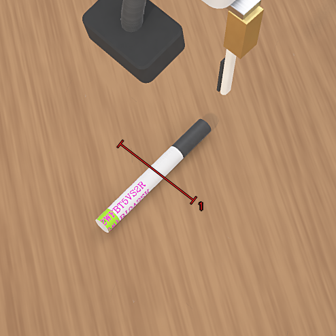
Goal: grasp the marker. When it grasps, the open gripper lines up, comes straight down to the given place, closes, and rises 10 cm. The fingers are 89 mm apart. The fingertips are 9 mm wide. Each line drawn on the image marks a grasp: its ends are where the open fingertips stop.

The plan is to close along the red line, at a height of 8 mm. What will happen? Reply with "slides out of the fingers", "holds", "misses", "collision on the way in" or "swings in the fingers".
holds
